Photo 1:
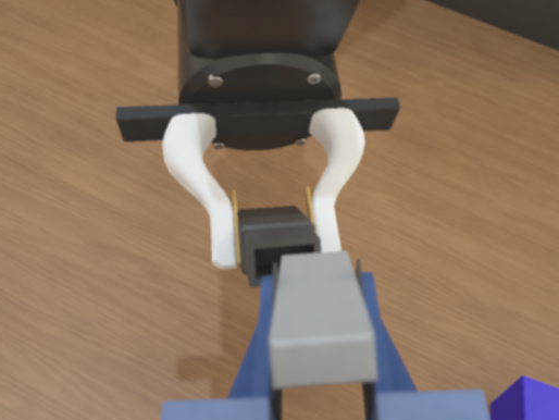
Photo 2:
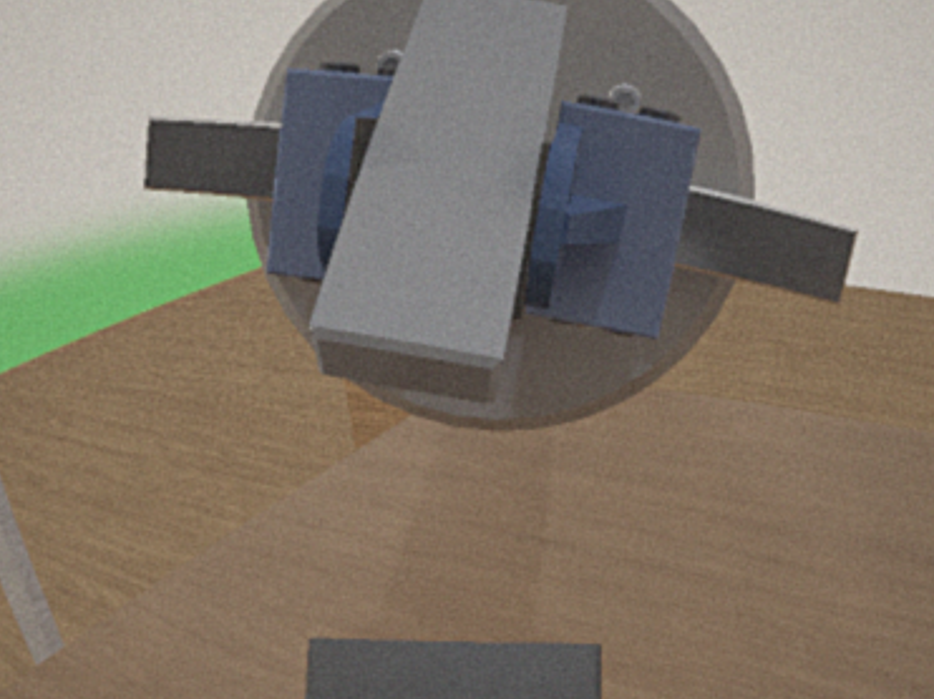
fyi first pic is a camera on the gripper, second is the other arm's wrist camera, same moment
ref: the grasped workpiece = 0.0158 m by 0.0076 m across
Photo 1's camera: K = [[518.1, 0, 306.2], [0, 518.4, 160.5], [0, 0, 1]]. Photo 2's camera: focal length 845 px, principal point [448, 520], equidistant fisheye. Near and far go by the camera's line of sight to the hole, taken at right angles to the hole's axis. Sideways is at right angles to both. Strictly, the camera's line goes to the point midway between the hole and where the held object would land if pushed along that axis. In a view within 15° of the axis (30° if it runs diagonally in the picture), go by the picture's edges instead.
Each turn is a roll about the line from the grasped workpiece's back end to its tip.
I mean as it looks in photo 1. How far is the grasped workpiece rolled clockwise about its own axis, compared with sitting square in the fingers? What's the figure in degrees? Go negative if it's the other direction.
-2
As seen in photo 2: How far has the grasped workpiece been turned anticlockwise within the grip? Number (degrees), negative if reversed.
-2
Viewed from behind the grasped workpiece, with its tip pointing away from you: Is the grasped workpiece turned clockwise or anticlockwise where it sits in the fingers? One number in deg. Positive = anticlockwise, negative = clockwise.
2
